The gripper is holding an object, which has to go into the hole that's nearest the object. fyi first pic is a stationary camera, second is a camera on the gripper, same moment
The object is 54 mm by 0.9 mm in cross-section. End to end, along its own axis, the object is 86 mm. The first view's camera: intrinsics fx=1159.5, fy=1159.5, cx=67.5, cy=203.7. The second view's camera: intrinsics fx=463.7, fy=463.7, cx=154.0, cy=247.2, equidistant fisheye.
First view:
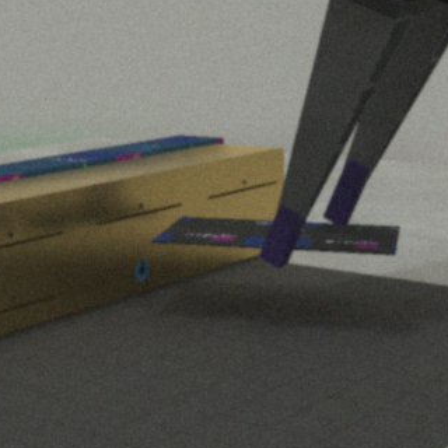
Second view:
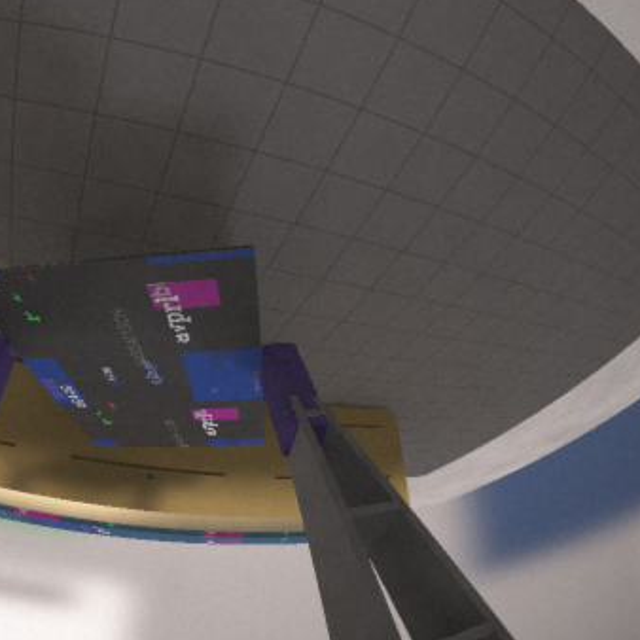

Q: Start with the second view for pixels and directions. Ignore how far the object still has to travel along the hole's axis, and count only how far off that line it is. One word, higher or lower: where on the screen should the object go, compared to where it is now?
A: lower
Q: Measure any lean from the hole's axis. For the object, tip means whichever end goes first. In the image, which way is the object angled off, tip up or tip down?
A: Tip down
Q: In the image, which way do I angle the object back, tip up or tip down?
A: Tip up
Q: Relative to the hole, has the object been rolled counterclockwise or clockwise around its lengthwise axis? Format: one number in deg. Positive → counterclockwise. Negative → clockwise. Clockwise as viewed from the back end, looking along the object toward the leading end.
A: -0.9
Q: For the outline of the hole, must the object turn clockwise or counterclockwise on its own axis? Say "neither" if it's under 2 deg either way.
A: neither
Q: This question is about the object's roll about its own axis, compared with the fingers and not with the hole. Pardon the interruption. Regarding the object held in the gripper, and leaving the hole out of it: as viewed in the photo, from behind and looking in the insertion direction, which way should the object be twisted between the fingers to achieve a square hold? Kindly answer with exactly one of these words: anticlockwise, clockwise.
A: anticlockwise
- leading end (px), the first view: [167, 228]
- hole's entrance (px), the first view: [140, 214]
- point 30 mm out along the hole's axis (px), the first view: [202, 221]
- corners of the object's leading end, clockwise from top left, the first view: [152, 239], [180, 216], [180, 219], [152, 242]
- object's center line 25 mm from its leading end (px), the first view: [231, 231]
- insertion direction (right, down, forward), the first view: [-0.74, -0.09, 0.67]
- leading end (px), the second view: [178, 445]
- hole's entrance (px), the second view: [151, 467]
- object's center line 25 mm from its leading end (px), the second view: [162, 414]
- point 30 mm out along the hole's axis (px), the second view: [173, 441]
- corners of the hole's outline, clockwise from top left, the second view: [74, 455], [223, 473], [223, 476], [74, 458]
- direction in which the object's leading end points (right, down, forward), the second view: [0.21, 0.69, 0.69]
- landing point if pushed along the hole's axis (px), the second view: [165, 459]
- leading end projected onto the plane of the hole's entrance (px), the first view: [133, 224]
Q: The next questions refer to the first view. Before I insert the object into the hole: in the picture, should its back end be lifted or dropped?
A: Dropped
